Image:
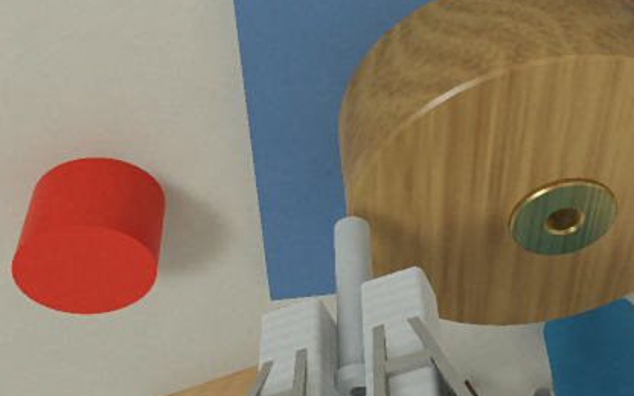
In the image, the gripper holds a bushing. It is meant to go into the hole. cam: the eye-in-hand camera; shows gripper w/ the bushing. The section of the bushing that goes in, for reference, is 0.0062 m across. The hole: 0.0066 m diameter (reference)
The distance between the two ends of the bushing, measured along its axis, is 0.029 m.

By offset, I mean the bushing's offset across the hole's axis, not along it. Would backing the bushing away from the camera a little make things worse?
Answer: No
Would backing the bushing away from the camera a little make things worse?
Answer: No
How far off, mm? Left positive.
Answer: 38.2 mm
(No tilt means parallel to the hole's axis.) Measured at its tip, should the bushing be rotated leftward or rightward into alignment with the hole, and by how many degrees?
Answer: Leftward, 3°
